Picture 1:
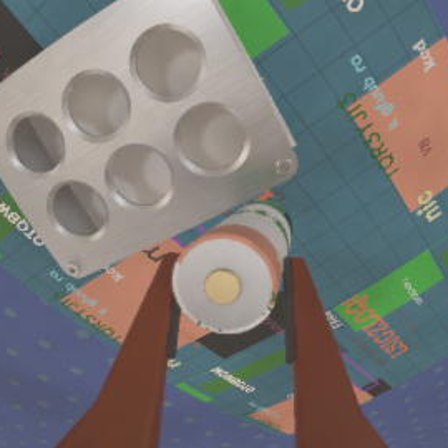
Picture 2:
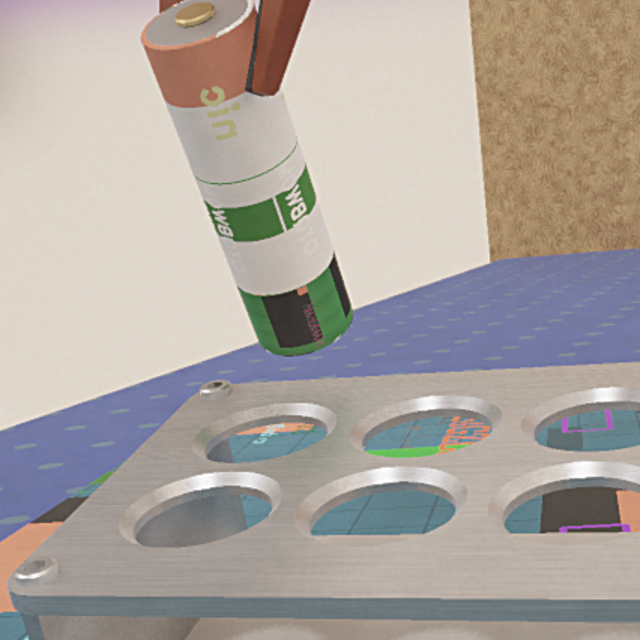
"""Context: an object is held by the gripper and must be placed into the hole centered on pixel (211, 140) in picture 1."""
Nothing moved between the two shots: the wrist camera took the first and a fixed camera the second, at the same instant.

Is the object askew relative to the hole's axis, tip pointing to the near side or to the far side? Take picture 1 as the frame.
Far side
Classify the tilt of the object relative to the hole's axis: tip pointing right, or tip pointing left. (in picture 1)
Right
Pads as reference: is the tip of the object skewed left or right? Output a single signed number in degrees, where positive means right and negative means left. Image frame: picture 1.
+9.8
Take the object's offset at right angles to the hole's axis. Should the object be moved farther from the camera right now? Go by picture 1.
No
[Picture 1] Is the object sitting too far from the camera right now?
Yes
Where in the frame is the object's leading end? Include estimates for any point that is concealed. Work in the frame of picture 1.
(263, 228)
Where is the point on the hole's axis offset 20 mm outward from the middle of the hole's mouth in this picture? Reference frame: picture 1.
(207, 157)
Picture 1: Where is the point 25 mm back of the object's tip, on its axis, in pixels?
(254, 241)
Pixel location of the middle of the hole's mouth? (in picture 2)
(264, 431)
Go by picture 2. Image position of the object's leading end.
(305, 325)
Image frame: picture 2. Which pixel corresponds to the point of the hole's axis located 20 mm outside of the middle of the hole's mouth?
(243, 331)
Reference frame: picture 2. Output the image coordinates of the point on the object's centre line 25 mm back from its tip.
(270, 227)
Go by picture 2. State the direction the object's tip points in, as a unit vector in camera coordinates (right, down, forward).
[0.26, 0.73, 0.63]
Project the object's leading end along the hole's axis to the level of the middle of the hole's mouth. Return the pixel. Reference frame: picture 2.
(312, 364)
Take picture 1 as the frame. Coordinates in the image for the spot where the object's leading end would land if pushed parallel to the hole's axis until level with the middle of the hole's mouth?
(262, 217)
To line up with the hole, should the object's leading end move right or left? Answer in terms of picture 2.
Left
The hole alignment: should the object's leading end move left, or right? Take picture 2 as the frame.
Left
